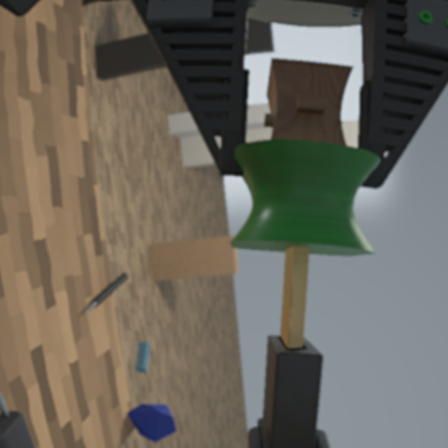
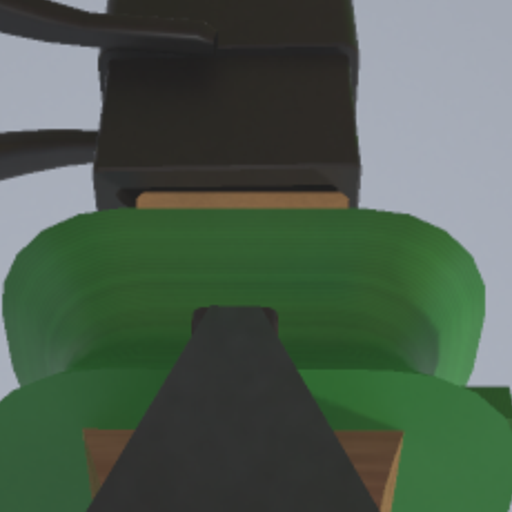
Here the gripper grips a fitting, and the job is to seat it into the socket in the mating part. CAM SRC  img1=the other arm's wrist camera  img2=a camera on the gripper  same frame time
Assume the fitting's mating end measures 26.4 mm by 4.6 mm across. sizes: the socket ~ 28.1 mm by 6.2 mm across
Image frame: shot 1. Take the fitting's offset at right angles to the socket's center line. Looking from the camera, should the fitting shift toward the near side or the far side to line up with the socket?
Near side
